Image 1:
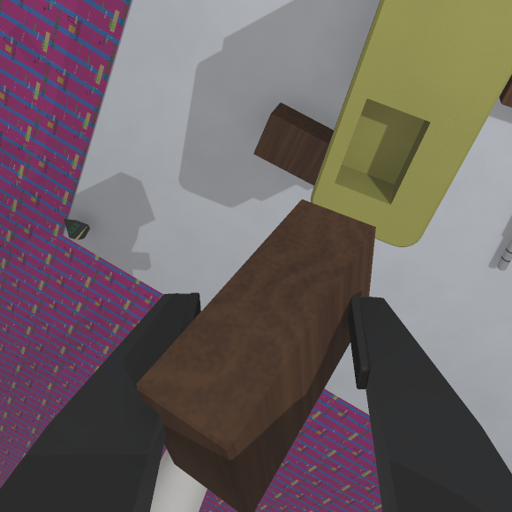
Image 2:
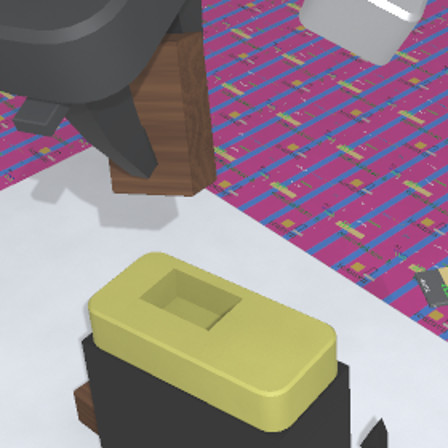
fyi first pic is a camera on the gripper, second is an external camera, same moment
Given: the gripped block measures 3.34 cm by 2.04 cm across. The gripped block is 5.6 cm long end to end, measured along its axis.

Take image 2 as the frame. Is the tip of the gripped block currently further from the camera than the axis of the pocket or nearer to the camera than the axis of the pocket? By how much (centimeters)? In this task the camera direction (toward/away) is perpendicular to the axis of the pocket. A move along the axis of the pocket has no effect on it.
further, 0.83 cm
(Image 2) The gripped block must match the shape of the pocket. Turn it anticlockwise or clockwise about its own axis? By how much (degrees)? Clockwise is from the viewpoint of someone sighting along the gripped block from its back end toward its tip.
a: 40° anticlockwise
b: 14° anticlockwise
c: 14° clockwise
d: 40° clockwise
c
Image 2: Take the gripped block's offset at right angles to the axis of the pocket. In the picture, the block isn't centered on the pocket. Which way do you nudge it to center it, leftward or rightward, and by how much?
Rightward, 4.5 mm
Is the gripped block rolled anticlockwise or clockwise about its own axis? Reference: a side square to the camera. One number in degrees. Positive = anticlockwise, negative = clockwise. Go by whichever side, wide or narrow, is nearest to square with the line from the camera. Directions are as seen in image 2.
-30
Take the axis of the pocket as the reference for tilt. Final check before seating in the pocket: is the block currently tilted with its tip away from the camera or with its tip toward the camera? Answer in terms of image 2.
It is tilted with its tip 19° toward the camera.
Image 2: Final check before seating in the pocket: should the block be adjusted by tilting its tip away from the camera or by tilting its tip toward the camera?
It should be adjusted by tilting its tip 19° away from the camera.
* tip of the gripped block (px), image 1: [337, 257]
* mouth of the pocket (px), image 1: [379, 154]
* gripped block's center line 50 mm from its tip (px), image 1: [217, 426]
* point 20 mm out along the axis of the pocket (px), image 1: [372, 182]
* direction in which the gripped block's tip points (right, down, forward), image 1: [0.50, -0.54, 0.67]
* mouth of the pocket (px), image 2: [190, 298]
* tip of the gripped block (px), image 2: [165, 187]
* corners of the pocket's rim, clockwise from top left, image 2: [138, 298], [174, 268], [243, 298], [208, 330]
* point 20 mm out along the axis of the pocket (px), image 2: [186, 258]
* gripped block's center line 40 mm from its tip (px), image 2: [153, 82]
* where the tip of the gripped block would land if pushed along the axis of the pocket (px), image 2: [177, 286]
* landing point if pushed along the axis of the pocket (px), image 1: [362, 172]
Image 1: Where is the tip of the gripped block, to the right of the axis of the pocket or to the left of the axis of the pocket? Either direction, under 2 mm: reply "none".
left
